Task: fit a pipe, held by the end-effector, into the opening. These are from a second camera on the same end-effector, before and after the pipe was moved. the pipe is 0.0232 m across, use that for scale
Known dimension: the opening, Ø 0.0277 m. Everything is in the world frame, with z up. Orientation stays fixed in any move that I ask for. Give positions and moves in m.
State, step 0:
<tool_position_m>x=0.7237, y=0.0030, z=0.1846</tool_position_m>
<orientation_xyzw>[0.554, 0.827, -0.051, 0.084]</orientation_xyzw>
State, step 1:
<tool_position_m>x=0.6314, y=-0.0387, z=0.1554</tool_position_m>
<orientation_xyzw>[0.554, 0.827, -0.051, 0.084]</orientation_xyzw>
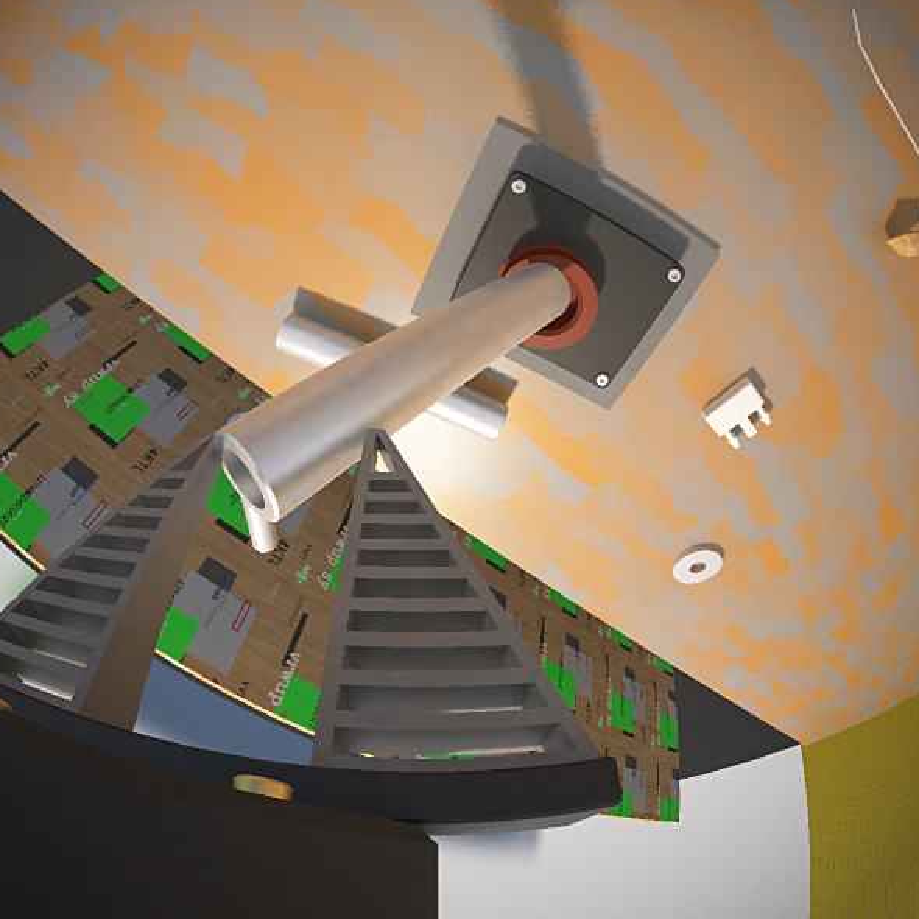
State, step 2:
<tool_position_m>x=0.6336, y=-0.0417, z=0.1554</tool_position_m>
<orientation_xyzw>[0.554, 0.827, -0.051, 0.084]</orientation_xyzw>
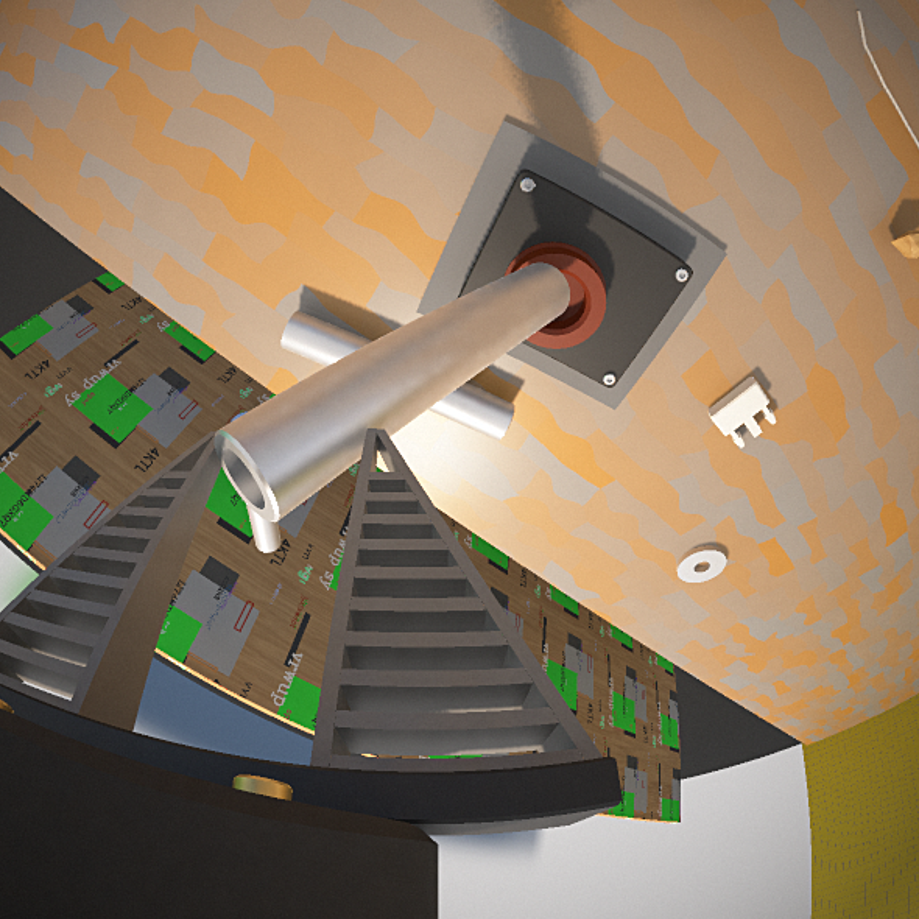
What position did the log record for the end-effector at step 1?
x=0.6314, y=-0.0387, z=0.1554
